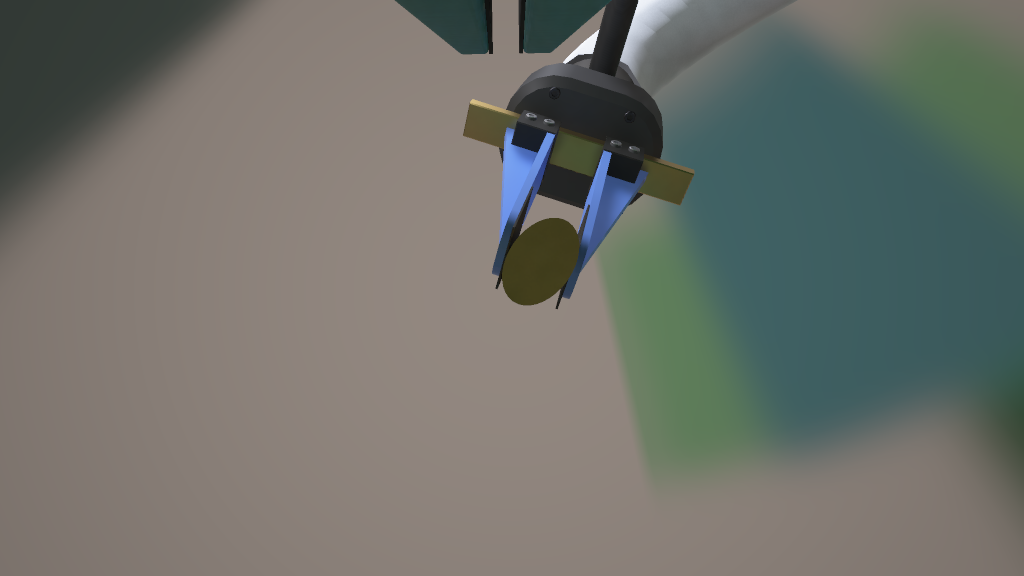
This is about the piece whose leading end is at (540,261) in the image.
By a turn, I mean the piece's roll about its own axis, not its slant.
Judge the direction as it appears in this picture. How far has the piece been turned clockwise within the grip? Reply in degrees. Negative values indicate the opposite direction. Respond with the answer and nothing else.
17
